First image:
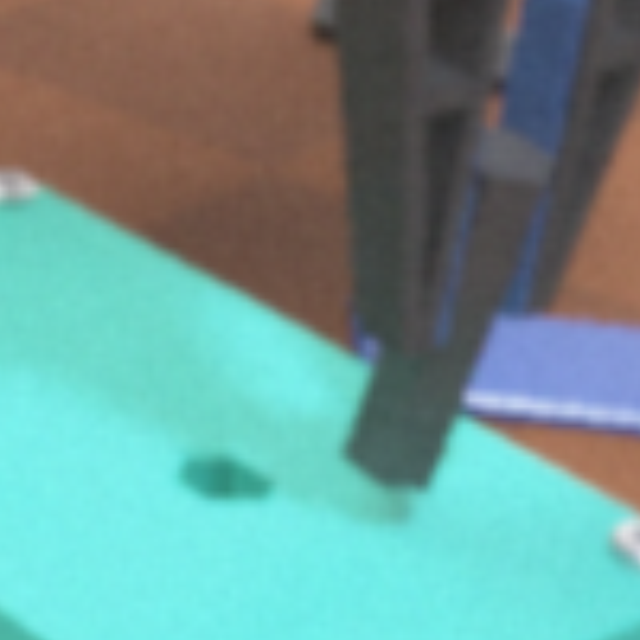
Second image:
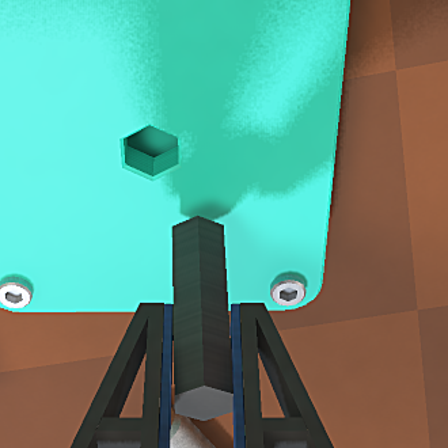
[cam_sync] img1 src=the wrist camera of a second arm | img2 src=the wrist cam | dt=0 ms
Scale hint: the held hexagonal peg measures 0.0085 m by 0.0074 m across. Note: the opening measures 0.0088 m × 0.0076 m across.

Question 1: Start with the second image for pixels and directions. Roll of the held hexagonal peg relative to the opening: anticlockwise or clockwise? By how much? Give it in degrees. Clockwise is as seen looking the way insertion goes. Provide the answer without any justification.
clockwise, 1°
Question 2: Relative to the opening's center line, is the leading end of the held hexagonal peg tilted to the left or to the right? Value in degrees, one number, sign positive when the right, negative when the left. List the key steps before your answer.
Leading end at (197, 235)
20 mm back along its center line: (202, 350)
If it were straight, that would be at (197, 335)
The difference has a component of 5.7 px to the right
At about 7.69 px/mm, that's 5.7 / 7.69 = 0.7 mm
Its rear end leans asin(0.7 / 20) = 2° that way, so its leading end points to the left
=> -2
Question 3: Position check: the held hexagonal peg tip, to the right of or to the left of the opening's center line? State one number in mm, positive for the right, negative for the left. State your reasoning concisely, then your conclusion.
Leading end at (197, 235), opening at (151, 153)
Gap along the axis ≈ 5.0 mm
Pushed straight in, it lands at (197, 213)
Its miss has a component of 48.8 px to the right
Scale that way ≈ 6.93 px/mm
Offset = 48.8 / 6.93 = 7.0 mm
=> 7.0
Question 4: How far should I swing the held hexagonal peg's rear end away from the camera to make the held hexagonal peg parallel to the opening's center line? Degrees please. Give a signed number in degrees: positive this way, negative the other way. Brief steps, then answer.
If it were straight, the held hexagonal peg would be seen about 40° from end-on
It's seen about 49° from end-on
Its rear end leans 49 - 40 = 9° further from the camera, so its leading end points nearer to the camera
=> -9
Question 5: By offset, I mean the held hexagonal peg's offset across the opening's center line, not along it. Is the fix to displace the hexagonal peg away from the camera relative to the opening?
No
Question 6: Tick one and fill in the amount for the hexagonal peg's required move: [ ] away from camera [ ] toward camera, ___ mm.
Toward camera, 10.5 mm
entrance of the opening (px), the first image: (224, 476)
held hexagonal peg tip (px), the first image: (390, 461)
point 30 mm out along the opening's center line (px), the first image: (280, 132)
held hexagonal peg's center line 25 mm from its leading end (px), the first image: (490, 189)
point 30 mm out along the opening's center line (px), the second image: (141, 301)
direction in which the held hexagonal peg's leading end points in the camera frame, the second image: [-0.03, -0.78, 0.63]
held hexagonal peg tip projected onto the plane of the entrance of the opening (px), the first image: (380, 516)
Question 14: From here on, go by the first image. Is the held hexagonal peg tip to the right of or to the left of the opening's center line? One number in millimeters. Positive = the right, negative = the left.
12.5
